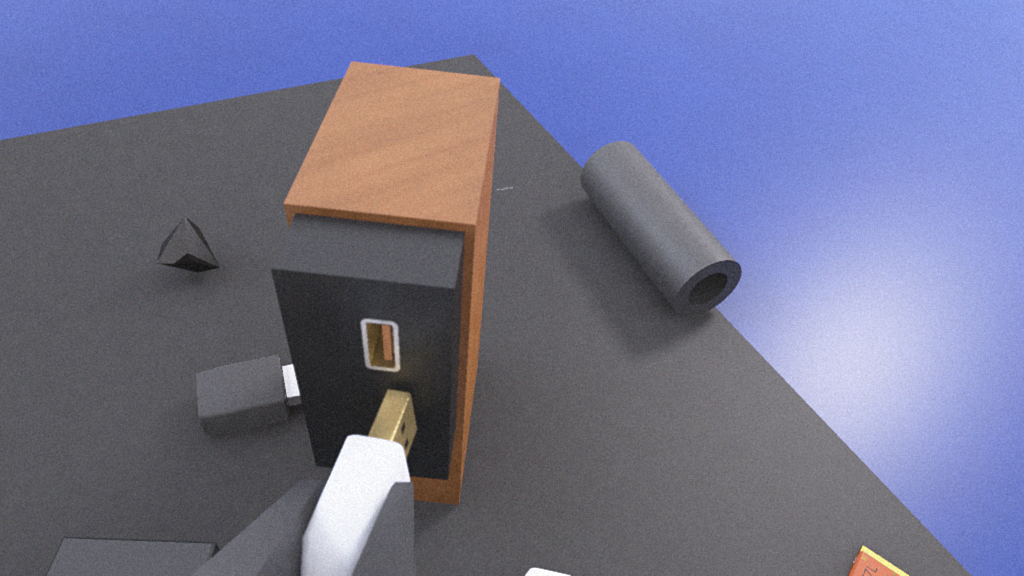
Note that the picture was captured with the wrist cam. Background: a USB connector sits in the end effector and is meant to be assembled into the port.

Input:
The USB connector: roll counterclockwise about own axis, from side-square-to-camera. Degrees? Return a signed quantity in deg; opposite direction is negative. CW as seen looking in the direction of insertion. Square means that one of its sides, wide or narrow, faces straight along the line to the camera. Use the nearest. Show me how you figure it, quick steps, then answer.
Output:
Across its tip, its midline runs from [391, 407] to [414, 411]
Square to the camera, that would run from [392, 405] to [414, 413]
So it's rolled about 19° counterclockwise
Final answer: 19
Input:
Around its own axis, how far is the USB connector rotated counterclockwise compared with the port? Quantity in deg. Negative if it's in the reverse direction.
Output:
5
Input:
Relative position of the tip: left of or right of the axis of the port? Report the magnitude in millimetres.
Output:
right, 6.5 mm
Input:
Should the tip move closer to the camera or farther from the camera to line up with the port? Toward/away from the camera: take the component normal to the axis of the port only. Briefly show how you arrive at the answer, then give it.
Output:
Tip at [403, 409], port at [381, 346]
Gap along the axis ≈ 1.4 mm
Pushed straight in, it lands at [404, 403]
Its miss has a component of 50.9 px farther from the camera
Scale that way ≈ 3.21 px/mm
Offset = 50.9 / 3.21 = 15.9 mm
Final answer: closer
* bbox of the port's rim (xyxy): [365, 321, 395, 368]
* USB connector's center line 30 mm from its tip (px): [344, 559]
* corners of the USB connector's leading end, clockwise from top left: [387, 388], [410, 392], [417, 428], [395, 424]
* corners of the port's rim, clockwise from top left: [365, 321], [393, 324], [395, 368], [370, 365]
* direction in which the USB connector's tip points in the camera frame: [0.21, -0.69, 0.69]
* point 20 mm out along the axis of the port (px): [355, 444]
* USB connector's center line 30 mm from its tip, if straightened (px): [369, 563]
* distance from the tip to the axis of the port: 17.1 mm
